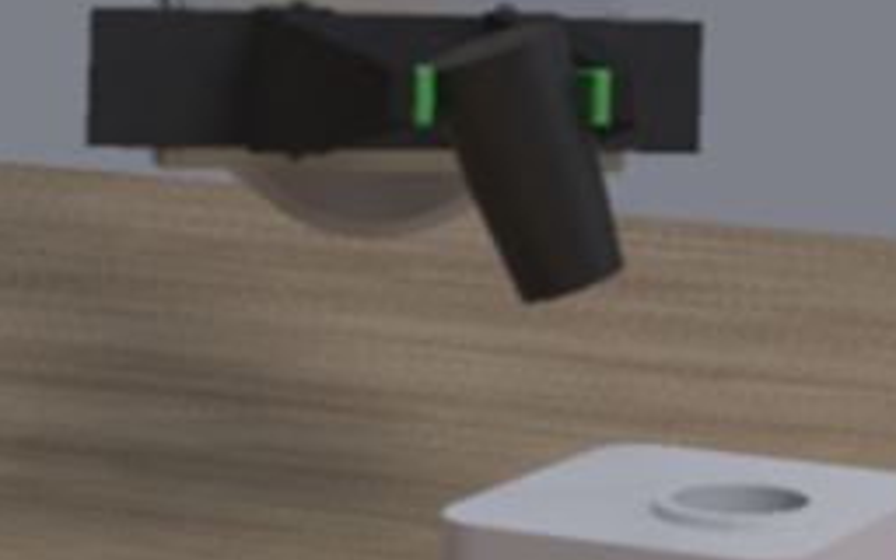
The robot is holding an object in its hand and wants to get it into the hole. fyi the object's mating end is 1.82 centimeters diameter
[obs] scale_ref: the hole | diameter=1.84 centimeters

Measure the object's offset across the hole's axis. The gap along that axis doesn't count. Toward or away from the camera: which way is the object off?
Away from the camera
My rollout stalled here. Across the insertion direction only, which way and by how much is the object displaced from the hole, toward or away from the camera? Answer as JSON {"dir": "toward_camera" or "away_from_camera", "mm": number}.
{"dir": "away_from_camera", "mm": 16.0}
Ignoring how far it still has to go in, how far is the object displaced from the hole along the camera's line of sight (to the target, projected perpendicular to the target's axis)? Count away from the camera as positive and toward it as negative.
+16.0 mm
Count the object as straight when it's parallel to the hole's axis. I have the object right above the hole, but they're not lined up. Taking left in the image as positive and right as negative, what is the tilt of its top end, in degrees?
21°
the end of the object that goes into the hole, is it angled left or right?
right
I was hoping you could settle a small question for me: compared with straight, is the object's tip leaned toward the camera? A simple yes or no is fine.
No
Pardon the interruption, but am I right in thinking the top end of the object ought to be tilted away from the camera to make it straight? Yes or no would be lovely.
Yes
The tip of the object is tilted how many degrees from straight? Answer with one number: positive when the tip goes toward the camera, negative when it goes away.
-4°
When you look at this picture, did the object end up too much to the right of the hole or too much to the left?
left
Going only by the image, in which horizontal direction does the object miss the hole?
Leftward
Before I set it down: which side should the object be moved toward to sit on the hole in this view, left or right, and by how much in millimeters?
Right, 23.6 millimeters
